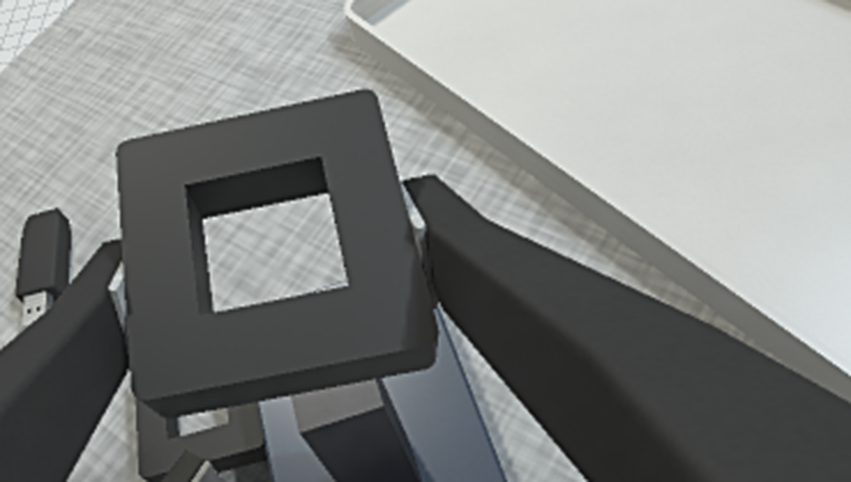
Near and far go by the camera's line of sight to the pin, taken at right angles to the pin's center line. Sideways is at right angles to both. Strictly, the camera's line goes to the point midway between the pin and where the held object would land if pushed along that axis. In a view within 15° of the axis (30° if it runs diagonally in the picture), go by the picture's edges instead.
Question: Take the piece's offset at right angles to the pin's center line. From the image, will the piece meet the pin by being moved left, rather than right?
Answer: Yes
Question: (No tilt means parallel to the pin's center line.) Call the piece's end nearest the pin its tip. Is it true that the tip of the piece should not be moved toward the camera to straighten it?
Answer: No
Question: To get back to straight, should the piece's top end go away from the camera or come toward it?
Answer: Away
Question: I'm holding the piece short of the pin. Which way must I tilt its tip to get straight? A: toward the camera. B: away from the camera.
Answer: A
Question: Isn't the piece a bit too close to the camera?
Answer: Yes
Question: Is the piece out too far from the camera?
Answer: No
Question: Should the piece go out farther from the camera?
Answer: Yes
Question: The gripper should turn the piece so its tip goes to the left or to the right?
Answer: So the tip goes to the right.
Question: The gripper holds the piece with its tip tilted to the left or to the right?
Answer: The tip is tilted to the left.
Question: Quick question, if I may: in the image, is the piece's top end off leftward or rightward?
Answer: It is off 3.0° rightward.
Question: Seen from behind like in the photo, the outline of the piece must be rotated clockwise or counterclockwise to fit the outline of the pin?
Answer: counterclockwise
